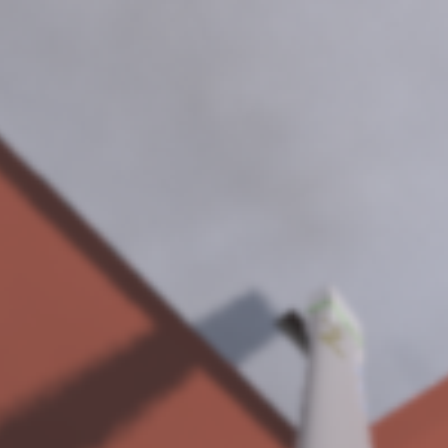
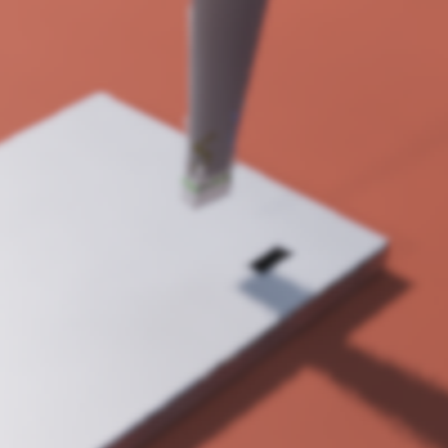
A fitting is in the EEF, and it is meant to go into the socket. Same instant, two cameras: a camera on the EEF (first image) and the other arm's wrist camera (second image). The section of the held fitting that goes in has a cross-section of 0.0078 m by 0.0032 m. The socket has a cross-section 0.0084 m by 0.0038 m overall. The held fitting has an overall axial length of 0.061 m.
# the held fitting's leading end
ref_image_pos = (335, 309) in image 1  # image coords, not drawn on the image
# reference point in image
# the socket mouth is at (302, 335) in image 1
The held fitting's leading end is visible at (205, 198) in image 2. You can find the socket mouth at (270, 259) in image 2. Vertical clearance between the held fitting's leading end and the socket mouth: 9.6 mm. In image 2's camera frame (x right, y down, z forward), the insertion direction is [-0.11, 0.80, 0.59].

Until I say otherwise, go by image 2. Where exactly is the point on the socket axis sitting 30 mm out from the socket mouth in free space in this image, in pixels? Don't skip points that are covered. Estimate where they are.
(284, 99)
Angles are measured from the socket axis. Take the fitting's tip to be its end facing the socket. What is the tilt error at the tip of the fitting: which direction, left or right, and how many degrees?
Left, 3°
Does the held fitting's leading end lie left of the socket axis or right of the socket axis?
Left
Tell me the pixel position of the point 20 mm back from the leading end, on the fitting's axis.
(219, 89)
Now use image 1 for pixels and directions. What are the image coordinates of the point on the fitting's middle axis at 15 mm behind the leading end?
(336, 383)
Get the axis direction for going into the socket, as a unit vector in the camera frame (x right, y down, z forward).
[0.00, -0.68, 0.73]
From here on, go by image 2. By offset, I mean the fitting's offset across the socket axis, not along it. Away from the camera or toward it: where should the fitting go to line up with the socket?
Toward it
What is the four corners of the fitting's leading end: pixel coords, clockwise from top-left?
(179, 201), (216, 186), (230, 196), (193, 211)
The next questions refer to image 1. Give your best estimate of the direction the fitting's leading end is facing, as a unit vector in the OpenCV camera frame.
[0.00, -0.72, 0.70]
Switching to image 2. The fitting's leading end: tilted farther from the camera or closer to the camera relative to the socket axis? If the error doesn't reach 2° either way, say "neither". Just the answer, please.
neither
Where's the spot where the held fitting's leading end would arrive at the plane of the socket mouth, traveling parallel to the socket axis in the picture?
(202, 248)
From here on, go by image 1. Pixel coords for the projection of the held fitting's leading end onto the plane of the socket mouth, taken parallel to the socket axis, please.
(334, 269)
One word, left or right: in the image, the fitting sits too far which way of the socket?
right
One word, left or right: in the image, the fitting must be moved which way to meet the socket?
left
